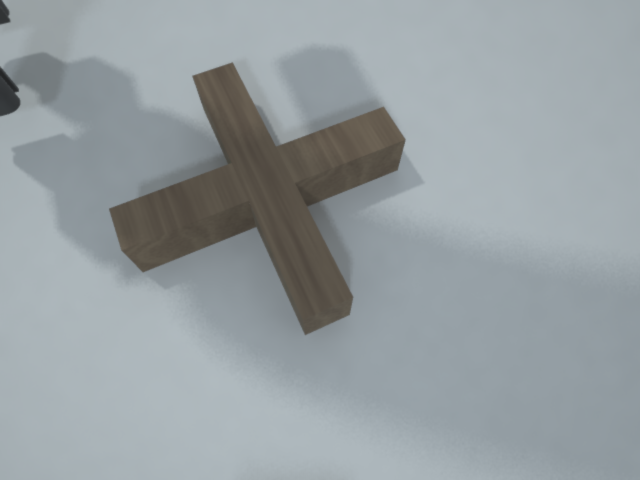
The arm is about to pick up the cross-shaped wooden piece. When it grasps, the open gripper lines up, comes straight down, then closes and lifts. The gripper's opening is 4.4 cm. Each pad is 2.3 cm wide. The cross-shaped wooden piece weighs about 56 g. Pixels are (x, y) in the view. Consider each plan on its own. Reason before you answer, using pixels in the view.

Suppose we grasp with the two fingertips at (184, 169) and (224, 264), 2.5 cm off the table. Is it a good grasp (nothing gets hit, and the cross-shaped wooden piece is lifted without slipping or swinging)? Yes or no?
Way in: clear.
Between the pads: nothing. They close 0.3 cm short of it.
Answer: No

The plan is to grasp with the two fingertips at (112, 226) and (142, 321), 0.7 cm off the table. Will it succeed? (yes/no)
Way in: clear.
The fingers overlap it by 1.5 cm from their tips.
Width at the pads: 1.9 cm
Once gripped, the pads press on it head-on.
Weight: about 56 g
Center of mass: (265, 187), 5.7 cm horizontally from the middle of where it's gripped
The pads can hold that.
Answer: yes

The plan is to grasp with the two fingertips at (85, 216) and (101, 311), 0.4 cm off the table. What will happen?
Way in: clear.
Between the pads: nothing. They close 0.4 cm to the side of it.
Answer: The fingers miss it, and close on air.

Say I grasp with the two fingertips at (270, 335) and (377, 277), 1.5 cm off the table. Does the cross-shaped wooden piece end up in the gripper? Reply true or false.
Way in: clear.
The fingers overlap it by 0.7 cm from their tips.
Width at the pads: 1.9 cm
Once gripped, the pads press on it head-on.
Weight: about 56 g
Center of mass: (265, 187), 5.5 cm horizontally from the middle of where it's gripped
The pads can hold that.
Answer: true

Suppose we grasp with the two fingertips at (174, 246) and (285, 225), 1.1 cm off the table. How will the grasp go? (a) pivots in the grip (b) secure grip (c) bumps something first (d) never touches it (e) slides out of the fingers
Way in: a finger hits the cross-shaped wooden piece at (297, 189).
Answer: c

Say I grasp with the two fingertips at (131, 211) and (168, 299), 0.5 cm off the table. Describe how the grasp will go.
Way in: clear.
The fingers overlap it by 1.7 cm from their tips.
Width at the pads: 1.8 cm
Once gripped, the pads press on it head-on.
Weight: about 56 g
Center of mass: (265, 187), 5.2 cm horizontally from the middle of where it's gripped
The pads can hold that.
Answer: It's held firmly, and lifts cleanly.

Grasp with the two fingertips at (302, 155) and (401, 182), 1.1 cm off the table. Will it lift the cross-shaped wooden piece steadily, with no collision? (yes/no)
Way in: a finger hits the cross-shaped wooden piece at (280, 154).
Answer: no
